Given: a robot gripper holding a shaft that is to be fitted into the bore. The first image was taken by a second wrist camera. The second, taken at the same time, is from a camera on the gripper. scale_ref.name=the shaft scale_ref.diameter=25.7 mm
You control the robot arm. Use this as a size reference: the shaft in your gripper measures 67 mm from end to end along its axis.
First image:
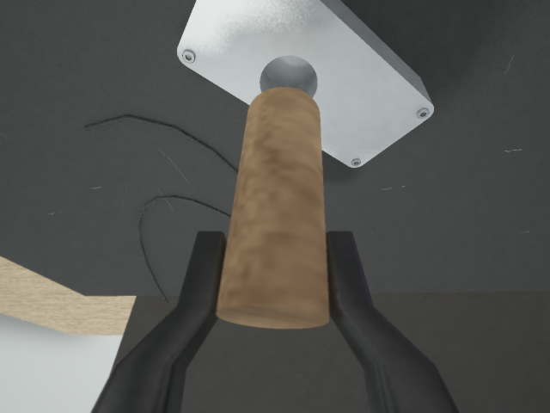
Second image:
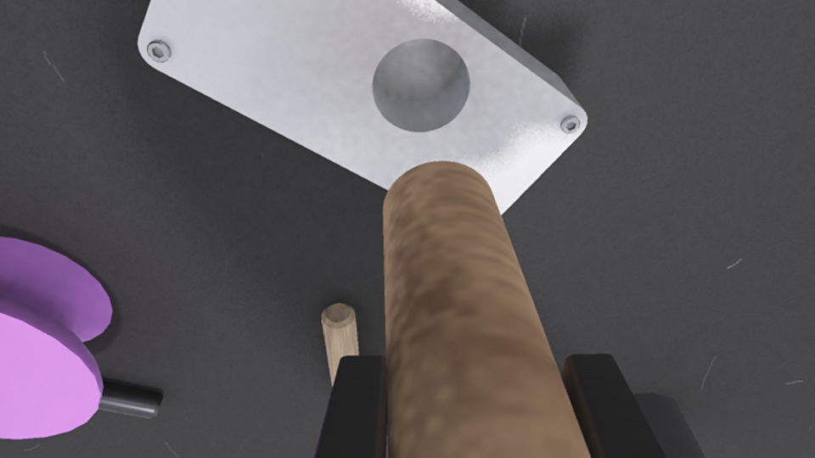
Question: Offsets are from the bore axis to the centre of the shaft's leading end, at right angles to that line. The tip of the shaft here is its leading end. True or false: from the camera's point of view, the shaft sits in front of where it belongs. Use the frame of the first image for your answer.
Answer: True

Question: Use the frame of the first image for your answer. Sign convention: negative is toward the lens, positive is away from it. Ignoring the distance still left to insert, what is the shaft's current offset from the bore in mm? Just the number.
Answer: -11.6
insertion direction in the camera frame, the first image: [0.05, -0.81, 0.59]

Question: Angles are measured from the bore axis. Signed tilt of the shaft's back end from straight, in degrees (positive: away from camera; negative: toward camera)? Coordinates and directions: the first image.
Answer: +4°
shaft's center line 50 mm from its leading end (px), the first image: [276, 249]
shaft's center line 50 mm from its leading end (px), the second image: [473, 396]
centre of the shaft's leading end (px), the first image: [283, 118]
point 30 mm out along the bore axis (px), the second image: [430, 141]

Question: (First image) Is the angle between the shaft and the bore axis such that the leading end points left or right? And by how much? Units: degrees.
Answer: 0°
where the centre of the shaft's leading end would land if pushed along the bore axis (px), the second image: [425, 125]
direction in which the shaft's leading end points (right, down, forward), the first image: [0.06, -0.85, 0.53]
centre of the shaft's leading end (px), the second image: [438, 210]
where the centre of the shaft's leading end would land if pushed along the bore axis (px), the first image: [286, 60]
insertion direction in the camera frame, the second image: [-0.05, -0.63, 0.77]
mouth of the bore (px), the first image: [288, 84]
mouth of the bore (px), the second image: [421, 88]
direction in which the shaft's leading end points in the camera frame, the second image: [-0.05, -0.58, 0.81]
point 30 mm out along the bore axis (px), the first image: [286, 125]
